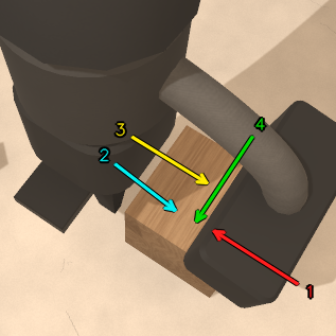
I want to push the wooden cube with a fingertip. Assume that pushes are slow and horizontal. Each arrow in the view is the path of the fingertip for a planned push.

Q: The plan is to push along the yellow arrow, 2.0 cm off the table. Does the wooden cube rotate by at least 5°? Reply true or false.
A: true
